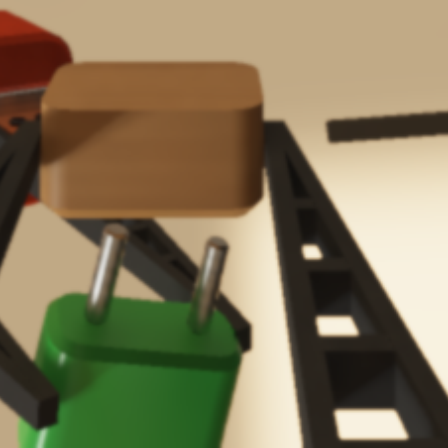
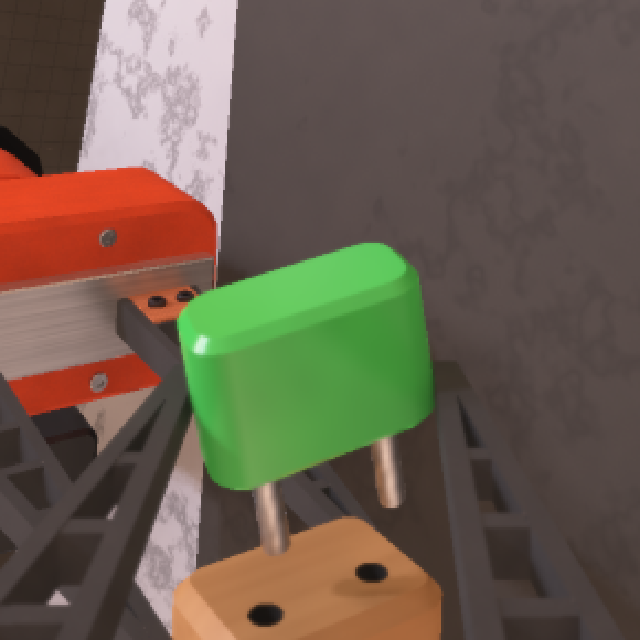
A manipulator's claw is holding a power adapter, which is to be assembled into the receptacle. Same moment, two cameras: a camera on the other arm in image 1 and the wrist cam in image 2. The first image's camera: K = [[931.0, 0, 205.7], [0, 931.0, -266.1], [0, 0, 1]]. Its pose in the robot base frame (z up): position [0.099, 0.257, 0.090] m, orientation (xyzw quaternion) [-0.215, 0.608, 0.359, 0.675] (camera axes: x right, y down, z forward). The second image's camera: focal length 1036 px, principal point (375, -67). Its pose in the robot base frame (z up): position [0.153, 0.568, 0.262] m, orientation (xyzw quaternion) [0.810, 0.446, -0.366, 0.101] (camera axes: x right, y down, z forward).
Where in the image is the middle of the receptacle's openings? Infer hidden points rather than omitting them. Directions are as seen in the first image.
(153, 179)
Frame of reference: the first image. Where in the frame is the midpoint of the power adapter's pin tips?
(168, 235)
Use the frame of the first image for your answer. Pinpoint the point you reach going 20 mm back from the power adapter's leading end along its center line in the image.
(141, 346)
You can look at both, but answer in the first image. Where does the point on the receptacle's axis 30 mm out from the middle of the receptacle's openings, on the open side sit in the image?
(152, 353)
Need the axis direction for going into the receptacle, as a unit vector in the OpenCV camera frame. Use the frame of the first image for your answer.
[0.00, -1.00, 0.06]
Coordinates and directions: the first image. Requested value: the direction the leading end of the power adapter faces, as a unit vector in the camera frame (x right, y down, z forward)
[0.24, -0.97, 0.03]
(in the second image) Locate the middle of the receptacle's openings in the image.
(320, 592)
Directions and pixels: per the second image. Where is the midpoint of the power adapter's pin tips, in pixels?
(336, 523)
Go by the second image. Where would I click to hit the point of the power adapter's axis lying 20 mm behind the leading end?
(316, 405)
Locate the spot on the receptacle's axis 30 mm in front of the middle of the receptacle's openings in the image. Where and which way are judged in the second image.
(327, 394)
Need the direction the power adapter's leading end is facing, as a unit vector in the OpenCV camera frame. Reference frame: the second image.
[0.14, 0.98, 0.16]
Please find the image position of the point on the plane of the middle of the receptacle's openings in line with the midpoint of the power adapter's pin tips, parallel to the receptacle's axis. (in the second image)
(334, 584)
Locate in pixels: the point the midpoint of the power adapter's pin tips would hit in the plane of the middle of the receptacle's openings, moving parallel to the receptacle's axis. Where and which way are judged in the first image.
(168, 180)
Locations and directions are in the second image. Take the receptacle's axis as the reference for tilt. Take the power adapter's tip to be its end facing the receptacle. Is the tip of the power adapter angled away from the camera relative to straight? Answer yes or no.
yes
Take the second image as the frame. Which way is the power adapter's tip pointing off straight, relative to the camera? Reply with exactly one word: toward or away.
away
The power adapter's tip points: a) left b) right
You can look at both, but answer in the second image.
b
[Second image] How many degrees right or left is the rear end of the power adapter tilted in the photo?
10.3° left.
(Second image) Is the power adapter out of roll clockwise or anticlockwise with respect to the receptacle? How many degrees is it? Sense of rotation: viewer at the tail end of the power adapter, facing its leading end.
14.4° clockwise
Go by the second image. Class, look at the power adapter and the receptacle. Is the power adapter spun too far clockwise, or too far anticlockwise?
clockwise
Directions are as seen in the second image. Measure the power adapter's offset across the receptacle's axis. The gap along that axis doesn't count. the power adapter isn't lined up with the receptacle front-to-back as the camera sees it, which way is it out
back, away from the camera
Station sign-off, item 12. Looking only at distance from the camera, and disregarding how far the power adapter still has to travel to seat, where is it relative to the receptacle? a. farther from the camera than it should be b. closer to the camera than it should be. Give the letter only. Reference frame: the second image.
a
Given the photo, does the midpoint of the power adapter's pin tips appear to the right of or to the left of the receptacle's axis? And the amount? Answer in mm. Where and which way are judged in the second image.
2.0 mm right
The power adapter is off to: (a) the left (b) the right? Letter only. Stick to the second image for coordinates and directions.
b
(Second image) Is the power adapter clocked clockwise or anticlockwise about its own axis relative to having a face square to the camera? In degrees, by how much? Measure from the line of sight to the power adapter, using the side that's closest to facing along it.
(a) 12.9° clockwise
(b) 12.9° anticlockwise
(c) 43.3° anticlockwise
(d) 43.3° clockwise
b
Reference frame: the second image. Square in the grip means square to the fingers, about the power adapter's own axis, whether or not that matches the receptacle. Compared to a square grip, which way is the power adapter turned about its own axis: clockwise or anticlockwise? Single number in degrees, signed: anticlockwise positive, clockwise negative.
+21.3
